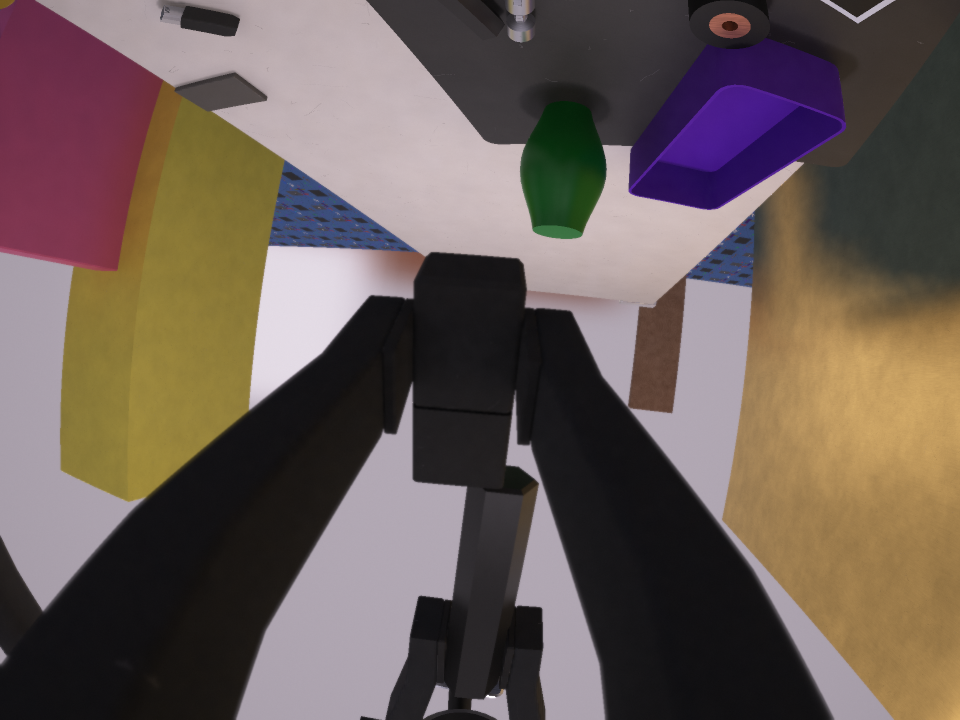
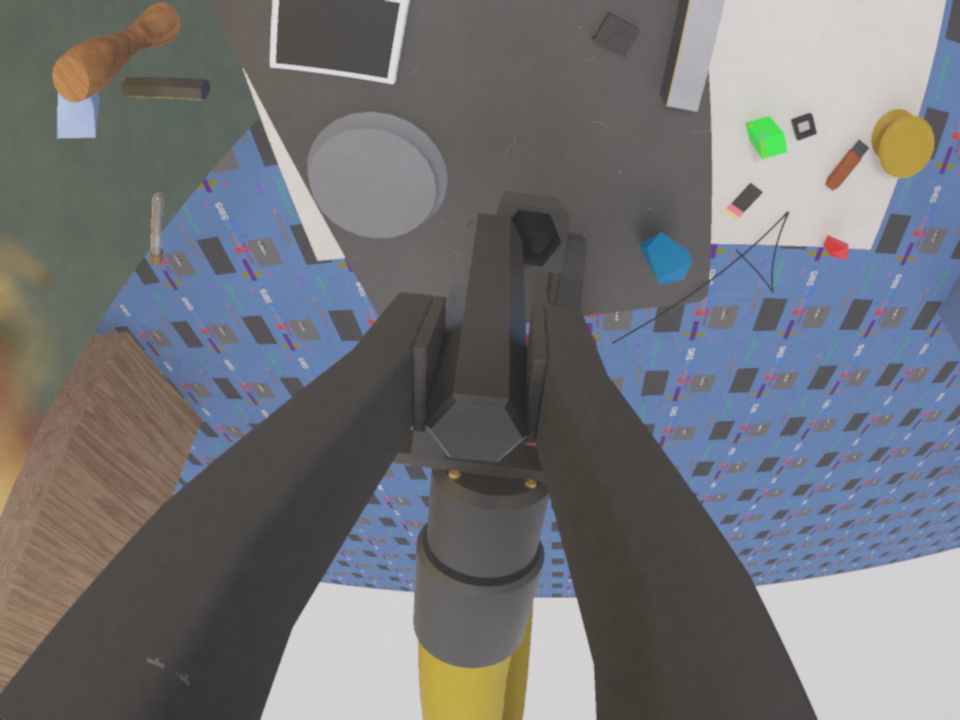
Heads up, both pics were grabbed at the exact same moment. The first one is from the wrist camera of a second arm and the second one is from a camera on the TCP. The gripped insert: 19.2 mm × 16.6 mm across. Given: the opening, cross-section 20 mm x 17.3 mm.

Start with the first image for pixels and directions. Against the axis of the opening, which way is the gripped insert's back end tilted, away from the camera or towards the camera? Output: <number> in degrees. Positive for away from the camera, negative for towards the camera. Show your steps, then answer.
Tip at (504, 475)
50 mm back along its center line: (481, 616)
If it were straight, that would be at (489, 588)
The difference has a component of 31.9 px towards the camera
At about 2.46 px/mm, that's 31.9 / 2.46 = 13.0 mm
Its back end leans asin(13.0 / 50) = 15° that way, so its tip points away from the camera
=> -15
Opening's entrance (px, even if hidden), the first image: (460, 460)
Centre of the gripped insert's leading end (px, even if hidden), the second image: (491, 237)
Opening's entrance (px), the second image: (530, 238)
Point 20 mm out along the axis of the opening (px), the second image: (532, 250)
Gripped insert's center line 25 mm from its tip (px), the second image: (488, 276)
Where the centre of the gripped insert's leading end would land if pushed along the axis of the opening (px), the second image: (492, 235)
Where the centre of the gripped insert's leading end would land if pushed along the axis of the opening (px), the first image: (505, 466)
